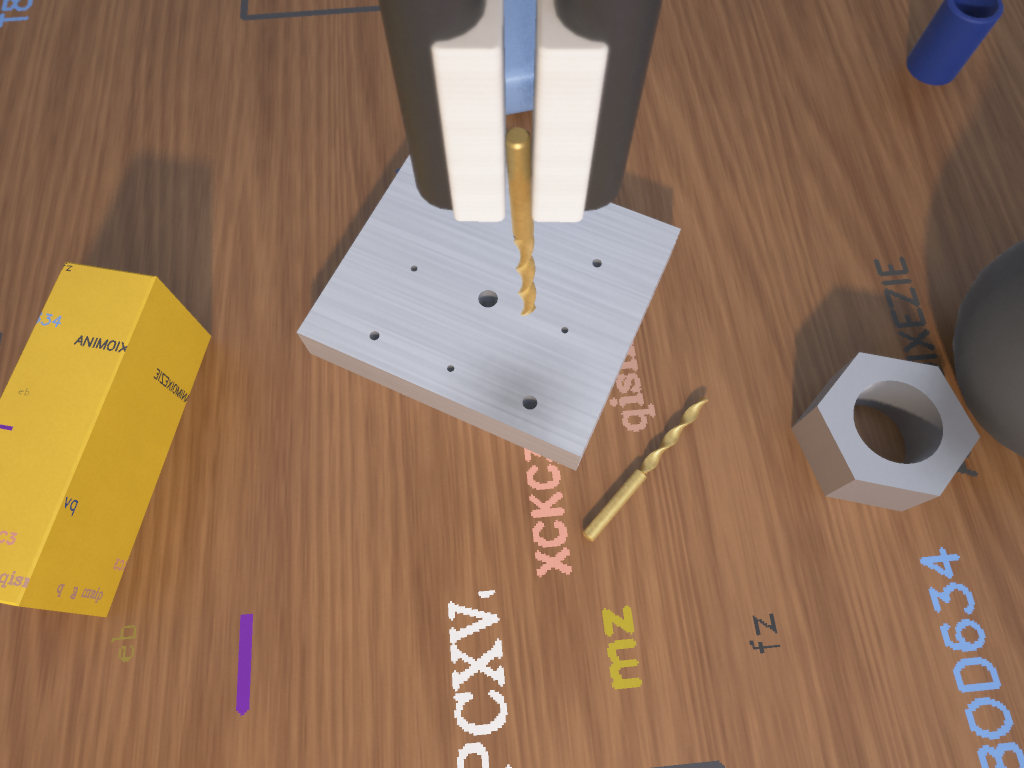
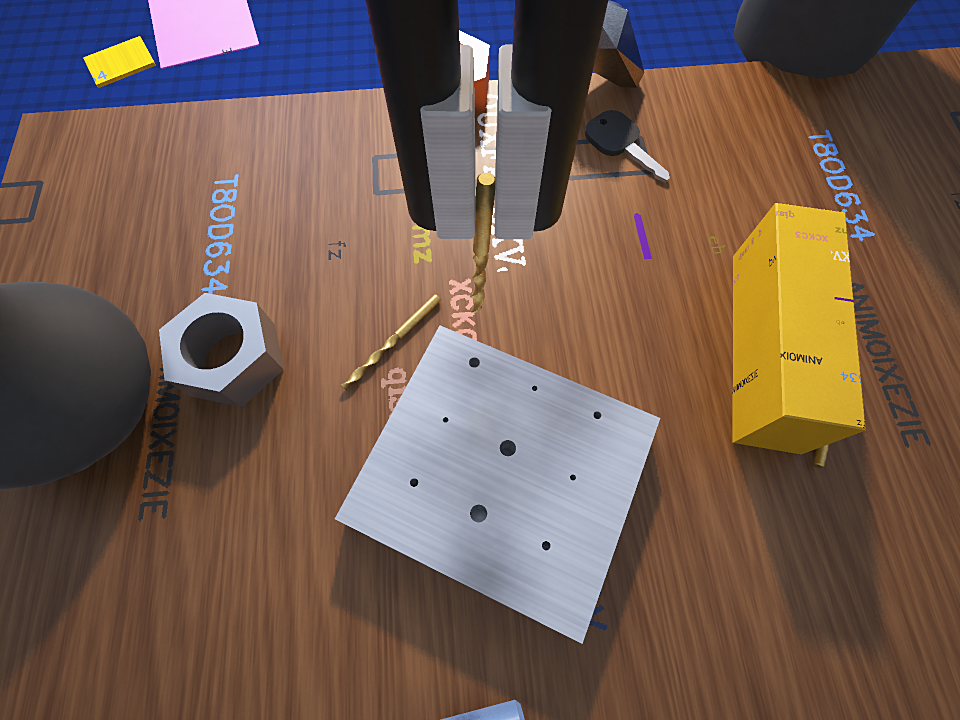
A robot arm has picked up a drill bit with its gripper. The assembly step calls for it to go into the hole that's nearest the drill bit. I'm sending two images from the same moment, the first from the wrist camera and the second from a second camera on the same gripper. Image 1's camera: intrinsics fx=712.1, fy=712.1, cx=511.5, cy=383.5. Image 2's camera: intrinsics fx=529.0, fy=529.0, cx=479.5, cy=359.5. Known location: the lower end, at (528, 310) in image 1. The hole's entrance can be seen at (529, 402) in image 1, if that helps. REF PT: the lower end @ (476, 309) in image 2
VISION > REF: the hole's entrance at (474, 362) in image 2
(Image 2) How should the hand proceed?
Swing the drill bit's upper end 3° left, pivoting on its lower end. Move the drill bit 1.3 mm left and 3.2 mm away from the camera. Then guide it straight in.
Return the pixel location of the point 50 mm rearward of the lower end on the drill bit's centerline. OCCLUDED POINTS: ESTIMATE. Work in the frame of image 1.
(519, 164)
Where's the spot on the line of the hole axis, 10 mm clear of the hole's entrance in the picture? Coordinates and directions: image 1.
(530, 390)
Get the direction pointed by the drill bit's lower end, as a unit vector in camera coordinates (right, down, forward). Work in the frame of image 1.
[0.05, 0.37, 0.93]
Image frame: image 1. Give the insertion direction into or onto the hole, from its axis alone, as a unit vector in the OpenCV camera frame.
[0.00, 0.37, 0.93]
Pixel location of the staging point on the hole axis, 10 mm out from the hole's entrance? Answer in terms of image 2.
(473, 352)
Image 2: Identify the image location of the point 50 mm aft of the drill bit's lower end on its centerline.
(484, 200)
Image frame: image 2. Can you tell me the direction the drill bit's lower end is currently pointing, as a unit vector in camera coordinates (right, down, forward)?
[-0.04, 0.38, 0.93]
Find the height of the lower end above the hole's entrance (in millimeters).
51.0 mm
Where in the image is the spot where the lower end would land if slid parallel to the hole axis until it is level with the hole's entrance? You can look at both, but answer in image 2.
(477, 369)
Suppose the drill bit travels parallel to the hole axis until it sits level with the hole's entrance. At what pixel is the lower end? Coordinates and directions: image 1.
(525, 392)
